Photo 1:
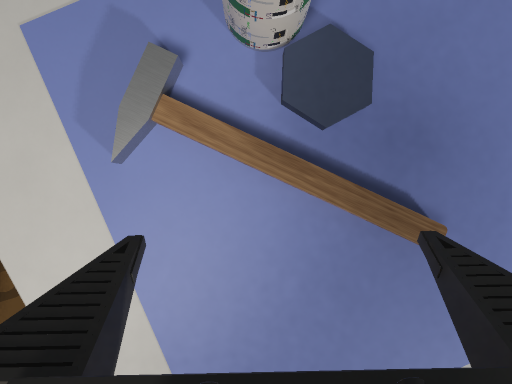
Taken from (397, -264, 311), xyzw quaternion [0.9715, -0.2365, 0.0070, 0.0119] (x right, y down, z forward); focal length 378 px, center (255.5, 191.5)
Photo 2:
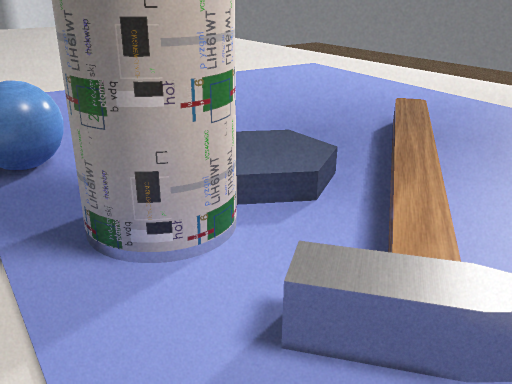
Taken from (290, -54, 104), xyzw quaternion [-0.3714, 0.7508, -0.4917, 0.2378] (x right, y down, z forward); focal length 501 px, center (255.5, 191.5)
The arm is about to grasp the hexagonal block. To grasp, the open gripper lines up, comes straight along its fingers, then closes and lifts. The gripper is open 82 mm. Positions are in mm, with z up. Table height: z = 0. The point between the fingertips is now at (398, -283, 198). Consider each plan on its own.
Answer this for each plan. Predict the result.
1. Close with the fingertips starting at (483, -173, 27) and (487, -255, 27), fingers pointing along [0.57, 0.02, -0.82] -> A finger hits the can on the way in.
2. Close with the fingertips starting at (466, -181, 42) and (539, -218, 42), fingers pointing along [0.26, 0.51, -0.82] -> The fingers miss it, and close on air.
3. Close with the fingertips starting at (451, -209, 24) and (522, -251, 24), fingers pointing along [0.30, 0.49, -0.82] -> The fingers miss it, and close on air.
